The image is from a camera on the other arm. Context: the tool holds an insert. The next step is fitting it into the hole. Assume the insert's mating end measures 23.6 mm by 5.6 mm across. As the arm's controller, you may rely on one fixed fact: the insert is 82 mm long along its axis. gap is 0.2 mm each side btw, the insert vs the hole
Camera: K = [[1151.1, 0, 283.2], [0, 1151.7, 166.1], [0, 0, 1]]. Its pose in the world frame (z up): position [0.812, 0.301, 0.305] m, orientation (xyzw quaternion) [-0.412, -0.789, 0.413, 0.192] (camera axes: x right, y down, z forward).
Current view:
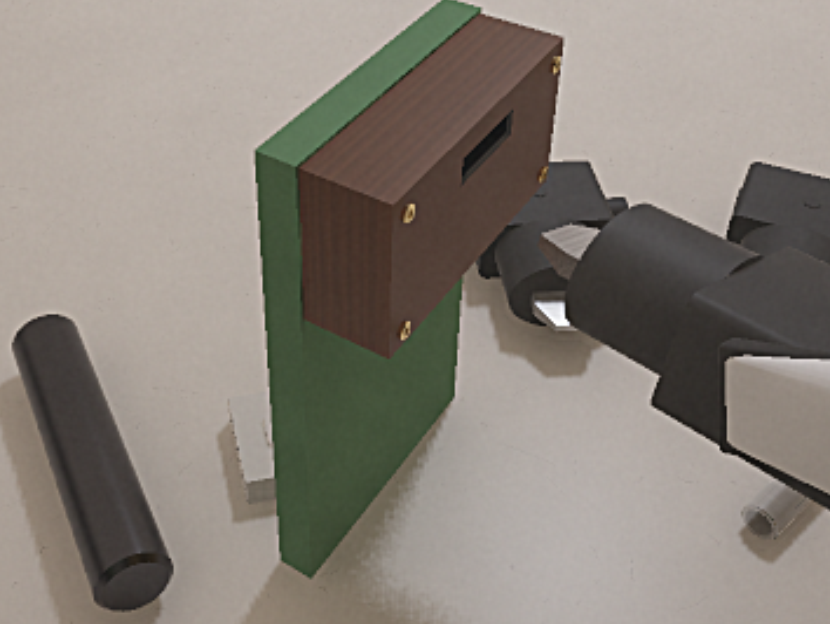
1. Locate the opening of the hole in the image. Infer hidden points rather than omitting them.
(487, 146)
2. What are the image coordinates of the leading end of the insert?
(554, 234)
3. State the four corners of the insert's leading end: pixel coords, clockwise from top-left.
(541, 234), (570, 224), (566, 235), (537, 245)
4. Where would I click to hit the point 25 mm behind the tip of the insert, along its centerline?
(648, 283)
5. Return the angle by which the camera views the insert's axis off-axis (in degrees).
66 deg
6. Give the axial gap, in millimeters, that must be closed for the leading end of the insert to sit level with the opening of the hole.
23.9 mm
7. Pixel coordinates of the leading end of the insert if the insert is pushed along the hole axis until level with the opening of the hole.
(463, 200)
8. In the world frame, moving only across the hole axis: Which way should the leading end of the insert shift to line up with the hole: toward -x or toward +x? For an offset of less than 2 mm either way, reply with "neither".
-x
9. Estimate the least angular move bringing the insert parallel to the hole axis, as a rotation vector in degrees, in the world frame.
[-1, 0, 10]
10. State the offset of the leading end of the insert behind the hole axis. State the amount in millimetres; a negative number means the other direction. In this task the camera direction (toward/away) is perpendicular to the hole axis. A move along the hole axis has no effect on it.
-2.9
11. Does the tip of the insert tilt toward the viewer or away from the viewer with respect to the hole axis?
Away
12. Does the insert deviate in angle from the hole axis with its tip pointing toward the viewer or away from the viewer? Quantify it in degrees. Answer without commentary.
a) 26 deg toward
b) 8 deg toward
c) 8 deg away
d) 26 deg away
c
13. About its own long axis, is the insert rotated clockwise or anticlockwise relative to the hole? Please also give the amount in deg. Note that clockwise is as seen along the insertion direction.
Clockwise, 19 deg
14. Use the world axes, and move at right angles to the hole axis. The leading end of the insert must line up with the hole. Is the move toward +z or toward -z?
+z
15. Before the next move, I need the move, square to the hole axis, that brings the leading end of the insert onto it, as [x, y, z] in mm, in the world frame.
[-11.3, 0.0, 9.4]
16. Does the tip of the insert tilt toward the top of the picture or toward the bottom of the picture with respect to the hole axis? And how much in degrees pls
Up, 6 deg
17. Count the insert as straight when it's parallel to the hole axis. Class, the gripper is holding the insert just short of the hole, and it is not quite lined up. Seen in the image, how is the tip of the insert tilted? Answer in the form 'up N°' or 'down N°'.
up 6°
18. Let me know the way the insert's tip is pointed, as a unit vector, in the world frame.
[-0.18, -0.98, -0.01]
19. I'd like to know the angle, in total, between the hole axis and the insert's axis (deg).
10 deg
